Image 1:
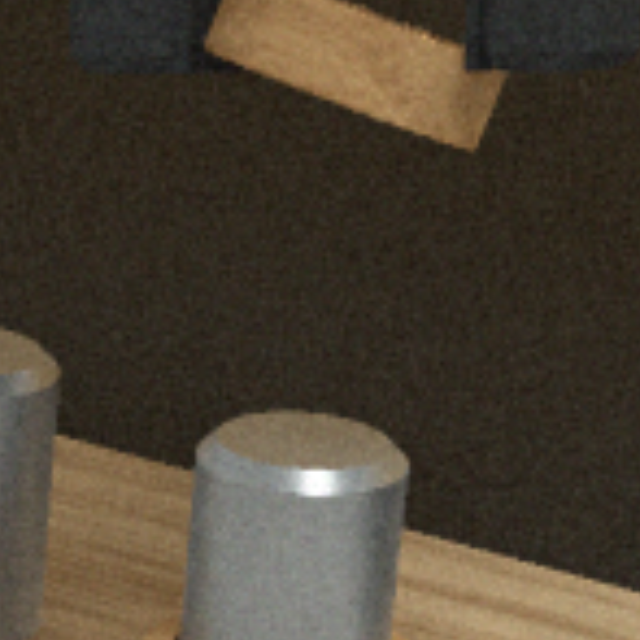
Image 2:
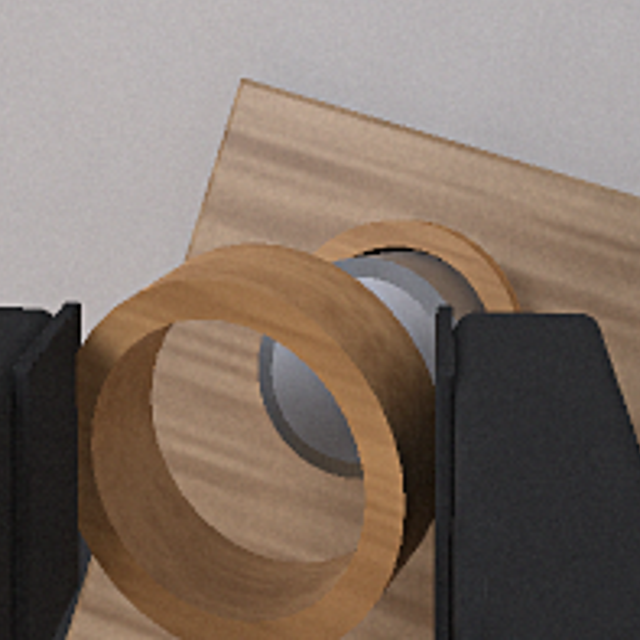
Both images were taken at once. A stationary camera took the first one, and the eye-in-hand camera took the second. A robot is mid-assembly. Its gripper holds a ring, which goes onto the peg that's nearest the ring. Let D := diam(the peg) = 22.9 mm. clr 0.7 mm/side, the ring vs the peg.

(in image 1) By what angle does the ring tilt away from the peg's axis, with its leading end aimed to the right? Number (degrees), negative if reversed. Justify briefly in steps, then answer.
Leading end at [338, 98]
10 mm back along its center line: [375, 8]
If it were straight, that would be at [347, 6]
The difference has a component of 27.9 px to the right
At about 9.64 px/mm, that's 27.9 / 9.64 = 2.9 mm
Its tail end leans asin(2.9 / 10) = 17° that way, so its leading end points to the left
Final answer: -17
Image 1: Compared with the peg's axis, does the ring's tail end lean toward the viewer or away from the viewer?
Away
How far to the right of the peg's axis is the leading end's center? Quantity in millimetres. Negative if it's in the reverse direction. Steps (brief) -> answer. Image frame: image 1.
Leading end at [338, 98], peg at [303, 440]
Gap along the axis ≈ 37.9 mm
Pushed straight on, it lands at [305, 437]
Its miss has a component of 1.2 px to the right
Scale that way ≈ 9.33 px/mm
Offset = 1.2 / 9.33 = 0.1 mm
Final answer: +0.1
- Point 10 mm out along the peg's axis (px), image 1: [312, 352]
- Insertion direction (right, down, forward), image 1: [-0.01, 0.90, 0.43]
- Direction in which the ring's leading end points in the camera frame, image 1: [-0.34, 0.91, 0.25]
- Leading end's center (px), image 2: [277, 421]
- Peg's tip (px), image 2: [357, 368]
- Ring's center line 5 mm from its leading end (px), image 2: [249, 447]
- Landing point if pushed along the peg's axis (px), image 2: [358, 377]
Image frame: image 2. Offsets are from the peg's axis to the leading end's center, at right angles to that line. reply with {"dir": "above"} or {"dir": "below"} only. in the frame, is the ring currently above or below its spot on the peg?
{"dir": "below"}
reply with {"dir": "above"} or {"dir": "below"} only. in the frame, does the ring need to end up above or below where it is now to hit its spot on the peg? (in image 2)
{"dir": "above"}
